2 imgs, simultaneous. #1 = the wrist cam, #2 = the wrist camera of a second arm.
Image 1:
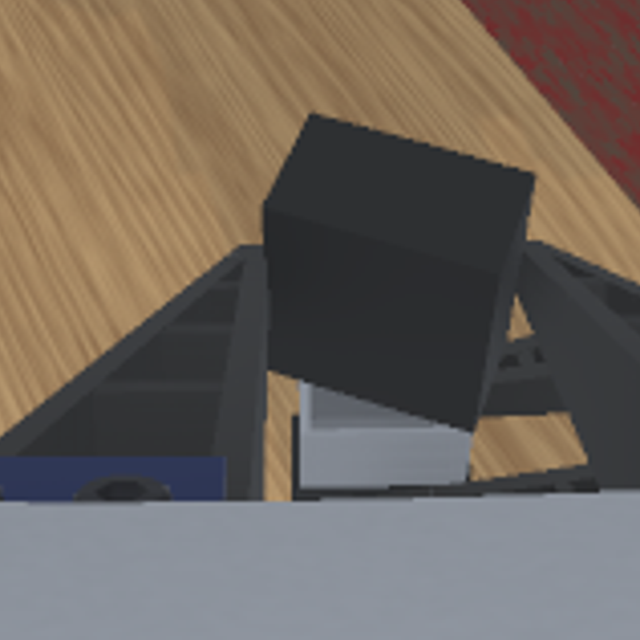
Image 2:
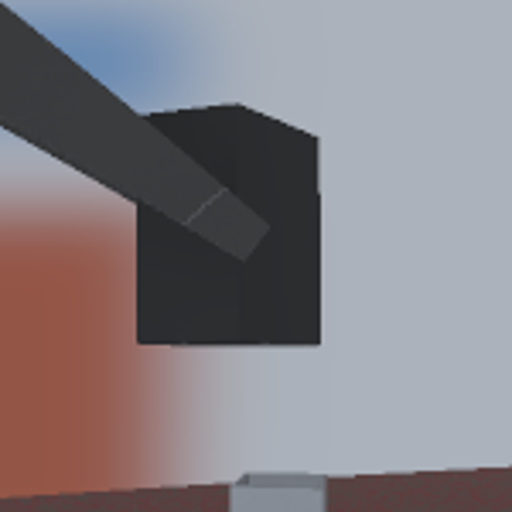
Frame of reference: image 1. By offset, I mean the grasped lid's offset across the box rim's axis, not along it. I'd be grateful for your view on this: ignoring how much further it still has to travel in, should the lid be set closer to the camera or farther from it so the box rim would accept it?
farther

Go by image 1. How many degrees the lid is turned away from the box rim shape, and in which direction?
22° clockwise

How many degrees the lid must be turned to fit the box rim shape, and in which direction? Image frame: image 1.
22° counterclockwise

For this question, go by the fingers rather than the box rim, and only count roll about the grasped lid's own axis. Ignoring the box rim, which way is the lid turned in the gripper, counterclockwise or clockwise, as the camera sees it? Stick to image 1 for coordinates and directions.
It's turned clockwise in the gripper.

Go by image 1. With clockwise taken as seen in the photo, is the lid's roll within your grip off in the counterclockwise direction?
No

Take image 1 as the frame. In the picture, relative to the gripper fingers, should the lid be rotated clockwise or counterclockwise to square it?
It should be rotated counterclockwise.
